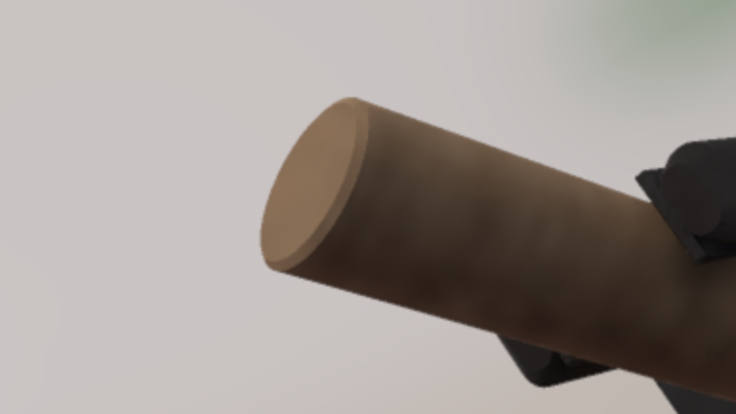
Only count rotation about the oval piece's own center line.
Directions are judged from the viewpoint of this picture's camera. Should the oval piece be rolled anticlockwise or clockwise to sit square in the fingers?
clockwise
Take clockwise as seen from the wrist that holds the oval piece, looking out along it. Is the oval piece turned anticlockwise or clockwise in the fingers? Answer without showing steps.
clockwise
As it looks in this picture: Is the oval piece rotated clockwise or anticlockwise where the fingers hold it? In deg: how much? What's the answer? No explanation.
anticlockwise, 22°
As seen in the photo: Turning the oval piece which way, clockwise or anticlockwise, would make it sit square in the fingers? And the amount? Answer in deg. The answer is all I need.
clockwise, 22°
